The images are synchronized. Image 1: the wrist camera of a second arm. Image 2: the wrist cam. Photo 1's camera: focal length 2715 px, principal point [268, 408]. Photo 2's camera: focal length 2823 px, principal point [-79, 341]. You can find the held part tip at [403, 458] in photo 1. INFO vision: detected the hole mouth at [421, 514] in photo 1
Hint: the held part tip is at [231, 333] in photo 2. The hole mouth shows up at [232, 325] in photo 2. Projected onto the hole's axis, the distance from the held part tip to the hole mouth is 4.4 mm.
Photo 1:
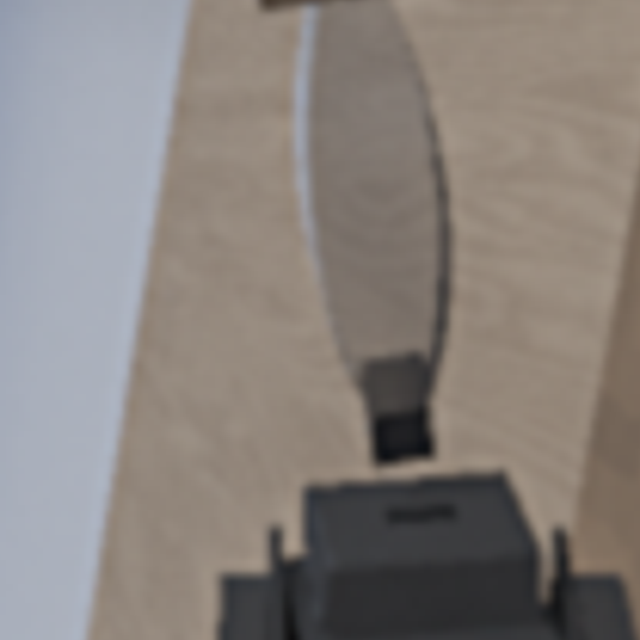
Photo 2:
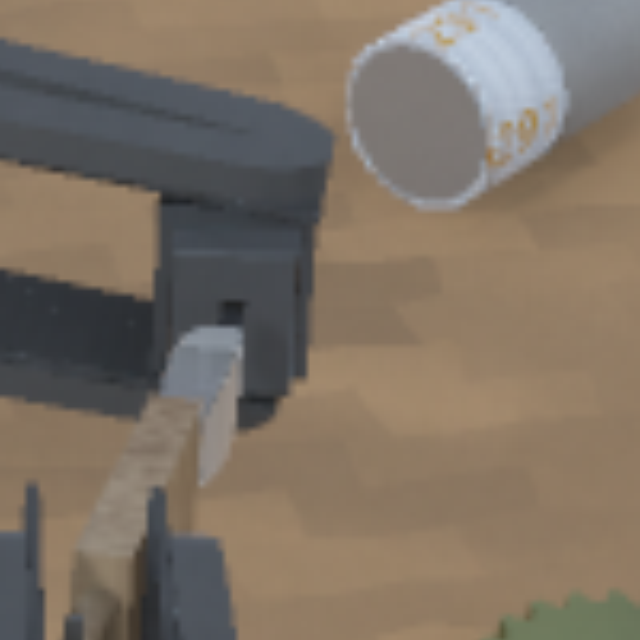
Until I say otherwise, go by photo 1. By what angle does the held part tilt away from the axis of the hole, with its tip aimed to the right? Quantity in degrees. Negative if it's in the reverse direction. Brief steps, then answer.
Tip at [403, 458]
30 mm back along its center line: [357, 58]
If it were straight, that would be at [410, 25]
The difference has a component of 50.9 px to the left
At about 16.53 px/mm, that's 50.9 / 16.53 = 3.1 mm
Its tail end leans asin(3.1 / 30) = 6° that way, so its tip points to the right
Answer: 6
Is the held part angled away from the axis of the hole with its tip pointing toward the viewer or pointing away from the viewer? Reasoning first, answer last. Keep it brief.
If it were straight, the held part would be seen about 62° from end-on
It's seen about 53° from end-on
Its tail end leans 62 - 53 = 9° toward the viewer, so its tip points away from the viewer
Answer: Away
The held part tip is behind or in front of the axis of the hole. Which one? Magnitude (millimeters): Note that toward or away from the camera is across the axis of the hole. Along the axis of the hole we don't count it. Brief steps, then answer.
Photo 1: tip at [403, 458], hole at [421, 514]
Photo 2: tip at [231, 333], hole at [232, 325]
Let g be the gap along the axis, d the offset away from photo 1's camera, and s the offset to the right in photo 1
s ≈ -1.2 mm
In photo 1 it looks 3.7 mm out along the axis: 0.87 g + 0.49 d = 3.7
In photo 2 it looks 0.0 mm across the axis (right is positive): 0.98 d - 0.22 s = 0.0
Solving: g = 4.4 mm, d = -0.3 mm
Answer: In front, 0.3 mm
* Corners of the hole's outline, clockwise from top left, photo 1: [383, 509], [453, 504], [459, 519], [388, 524]
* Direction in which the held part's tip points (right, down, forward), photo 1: [0.12, 0.81, 0.58]
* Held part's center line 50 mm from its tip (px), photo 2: [141, 533]
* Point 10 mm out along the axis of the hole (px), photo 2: [230, 373]
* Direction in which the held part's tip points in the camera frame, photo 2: [0.23, -0.29, 0.93]
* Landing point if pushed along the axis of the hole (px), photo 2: [232, 312]
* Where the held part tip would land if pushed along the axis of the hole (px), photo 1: [403, 516]
